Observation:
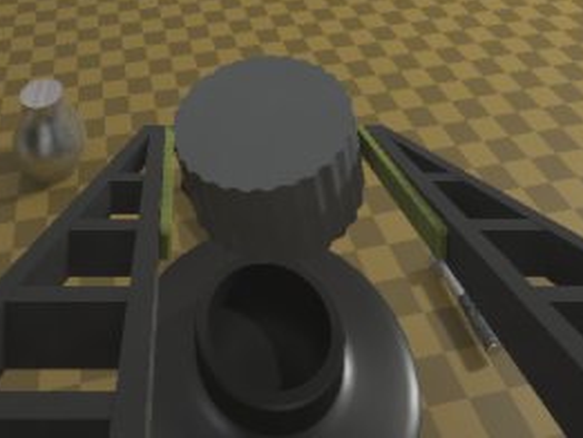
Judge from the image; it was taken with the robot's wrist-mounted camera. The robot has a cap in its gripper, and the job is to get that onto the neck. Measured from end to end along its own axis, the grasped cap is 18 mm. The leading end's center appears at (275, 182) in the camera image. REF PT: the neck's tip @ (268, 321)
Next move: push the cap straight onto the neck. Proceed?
No. Tilt the cap's tail end 10 degrees to the right, pivoting on its leading end. Move the cap 1 mm to the left and 13 mm toward the viewer. Then slide it straight on.
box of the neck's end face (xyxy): [196, 254, 342, 404]
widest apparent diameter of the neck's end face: 156 px
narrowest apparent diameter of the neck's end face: 140 px
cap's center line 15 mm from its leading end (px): (262, 127)
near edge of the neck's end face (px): (267, 404)

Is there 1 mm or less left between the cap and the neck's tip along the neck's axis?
no
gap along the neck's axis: 25 mm
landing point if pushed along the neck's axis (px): (274, 263)
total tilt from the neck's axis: 10 degrees
